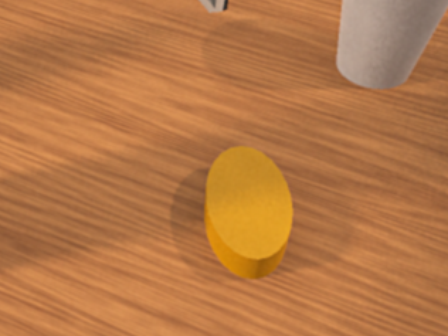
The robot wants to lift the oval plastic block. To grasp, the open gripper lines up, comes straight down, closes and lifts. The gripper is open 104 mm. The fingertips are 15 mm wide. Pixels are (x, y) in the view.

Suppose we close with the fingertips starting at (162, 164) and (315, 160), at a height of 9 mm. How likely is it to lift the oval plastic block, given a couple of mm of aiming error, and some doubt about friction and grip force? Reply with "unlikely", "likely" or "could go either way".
could go either way
